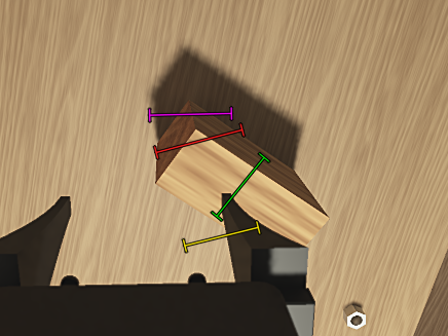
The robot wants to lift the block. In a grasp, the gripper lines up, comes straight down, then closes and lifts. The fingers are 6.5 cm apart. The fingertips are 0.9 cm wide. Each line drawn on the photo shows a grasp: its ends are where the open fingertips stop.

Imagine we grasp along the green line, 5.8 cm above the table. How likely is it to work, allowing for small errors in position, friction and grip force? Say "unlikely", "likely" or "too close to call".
likely
